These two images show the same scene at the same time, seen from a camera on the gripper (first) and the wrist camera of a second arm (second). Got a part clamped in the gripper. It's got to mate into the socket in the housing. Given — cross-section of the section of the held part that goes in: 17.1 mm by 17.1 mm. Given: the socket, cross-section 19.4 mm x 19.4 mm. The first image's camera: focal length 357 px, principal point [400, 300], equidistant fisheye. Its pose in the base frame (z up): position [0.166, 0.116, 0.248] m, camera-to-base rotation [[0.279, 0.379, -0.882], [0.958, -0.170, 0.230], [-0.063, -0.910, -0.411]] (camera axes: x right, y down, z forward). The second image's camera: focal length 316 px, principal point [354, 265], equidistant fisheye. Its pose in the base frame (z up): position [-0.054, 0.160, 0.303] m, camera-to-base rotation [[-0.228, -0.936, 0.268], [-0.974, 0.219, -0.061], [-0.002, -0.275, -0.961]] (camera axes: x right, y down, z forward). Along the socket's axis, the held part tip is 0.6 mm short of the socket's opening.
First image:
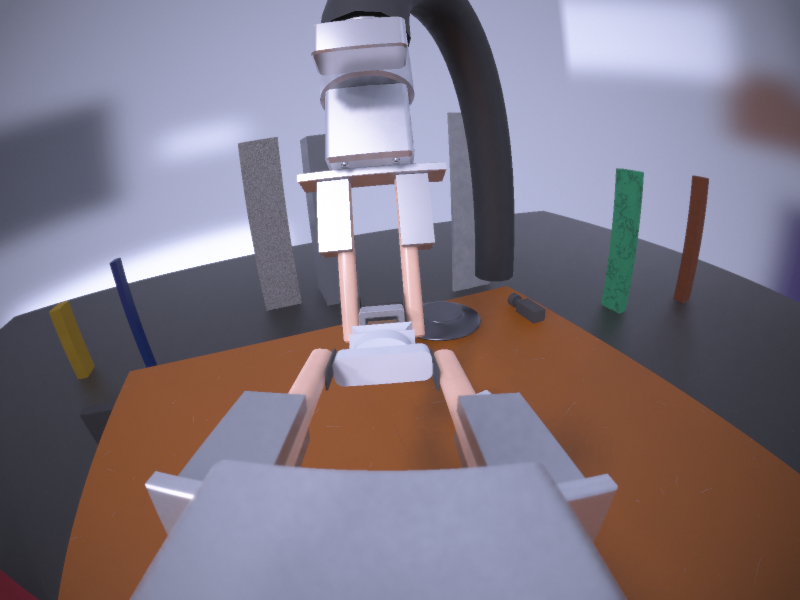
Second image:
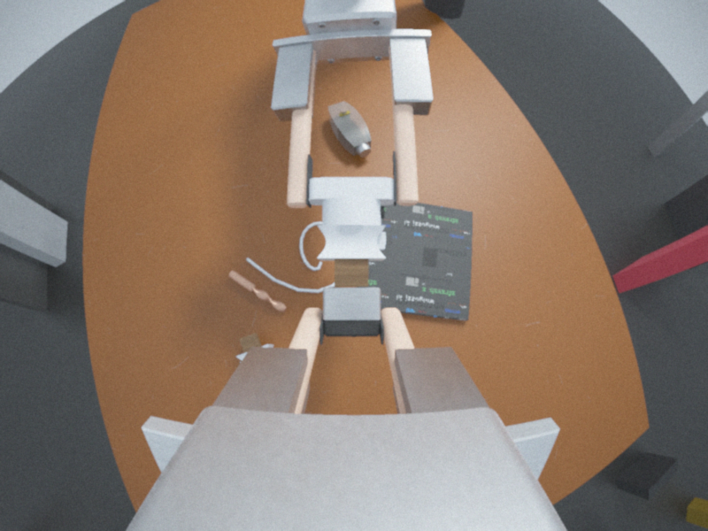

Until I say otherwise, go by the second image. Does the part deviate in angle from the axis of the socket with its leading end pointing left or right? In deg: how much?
0°

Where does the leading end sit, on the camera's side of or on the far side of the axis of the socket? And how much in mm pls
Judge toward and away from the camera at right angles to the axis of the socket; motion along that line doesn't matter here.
Far side, 0.3 mm

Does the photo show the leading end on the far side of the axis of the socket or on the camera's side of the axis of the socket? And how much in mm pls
Far side, 0.3 mm
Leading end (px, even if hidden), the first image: [383, 333]
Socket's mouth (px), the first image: [383, 333]
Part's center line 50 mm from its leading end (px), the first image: [382, 363]
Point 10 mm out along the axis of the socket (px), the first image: [382, 337]
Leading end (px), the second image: [351, 286]
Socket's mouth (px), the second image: [351, 287]
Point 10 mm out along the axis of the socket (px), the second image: [351, 268]
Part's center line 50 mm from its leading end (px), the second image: [351, 194]
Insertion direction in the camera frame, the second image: [0.00, 1.00, -0.05]
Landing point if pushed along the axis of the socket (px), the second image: [351, 287]
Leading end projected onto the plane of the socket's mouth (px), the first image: [383, 333]
